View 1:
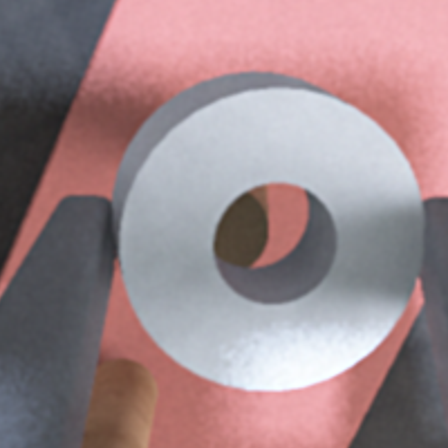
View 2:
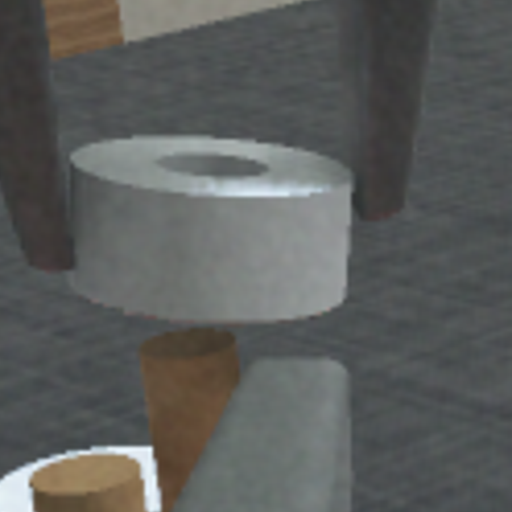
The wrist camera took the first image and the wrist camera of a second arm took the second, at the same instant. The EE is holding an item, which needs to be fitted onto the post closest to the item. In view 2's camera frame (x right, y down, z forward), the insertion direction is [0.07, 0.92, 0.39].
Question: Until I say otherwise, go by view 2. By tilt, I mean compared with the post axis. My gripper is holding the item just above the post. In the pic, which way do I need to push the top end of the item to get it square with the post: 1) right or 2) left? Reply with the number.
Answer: 2
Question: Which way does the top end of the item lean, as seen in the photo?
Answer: Right
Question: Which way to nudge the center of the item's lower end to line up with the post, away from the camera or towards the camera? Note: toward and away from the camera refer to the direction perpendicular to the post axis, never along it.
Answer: towards
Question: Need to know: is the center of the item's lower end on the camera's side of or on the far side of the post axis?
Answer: far side
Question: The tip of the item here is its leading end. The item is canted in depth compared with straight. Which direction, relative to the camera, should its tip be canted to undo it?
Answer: Away from the camera
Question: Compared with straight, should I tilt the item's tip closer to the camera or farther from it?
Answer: Farther from the camera.
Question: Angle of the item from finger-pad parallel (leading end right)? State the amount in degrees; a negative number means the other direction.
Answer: -10
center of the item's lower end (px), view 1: (252, 212)
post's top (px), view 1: (221, 230)
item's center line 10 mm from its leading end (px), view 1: (272, 240)
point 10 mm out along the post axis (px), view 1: (218, 259)
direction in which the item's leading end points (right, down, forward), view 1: [-0.18, -0.28, 0.94]
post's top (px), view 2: (187, 343)
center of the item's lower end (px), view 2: (207, 288)
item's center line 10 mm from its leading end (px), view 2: (212, 179)
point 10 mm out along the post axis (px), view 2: (172, 235)
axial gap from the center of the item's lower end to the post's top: 3.9 mm
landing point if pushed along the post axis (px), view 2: (212, 330)
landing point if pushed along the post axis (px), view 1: (252, 202)
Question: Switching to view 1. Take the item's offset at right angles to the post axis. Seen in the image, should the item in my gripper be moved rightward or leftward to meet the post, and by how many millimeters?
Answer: Leftward, 2.8 mm
